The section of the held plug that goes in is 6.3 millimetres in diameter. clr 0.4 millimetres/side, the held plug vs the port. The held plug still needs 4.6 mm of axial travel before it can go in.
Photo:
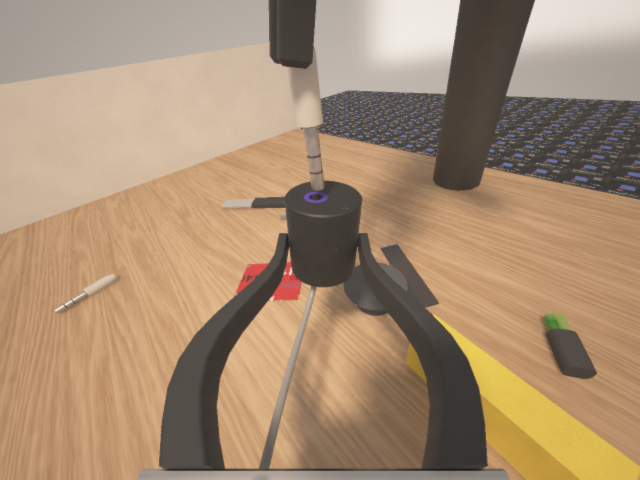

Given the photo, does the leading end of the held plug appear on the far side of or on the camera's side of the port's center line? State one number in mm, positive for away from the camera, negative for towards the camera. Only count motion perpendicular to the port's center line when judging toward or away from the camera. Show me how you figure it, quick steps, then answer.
Tip at [318, 189], port at [315, 197]
Gap along the axis ≈ 4.6 mm
Pushed straight in, it lands at [318, 197]
Its miss has a component of 0.6 px towards the camera
Scale that way ≈ 0.92 px/mm
Offset = 0.6 / 0.92 = 0.7 mm
Final answer: -0.7
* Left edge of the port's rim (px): [308, 197]
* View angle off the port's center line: 63°
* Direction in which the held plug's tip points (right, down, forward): [0.11, 0.78, 0.62]
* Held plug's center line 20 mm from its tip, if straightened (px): [318, 147]
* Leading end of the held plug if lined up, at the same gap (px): [315, 188]
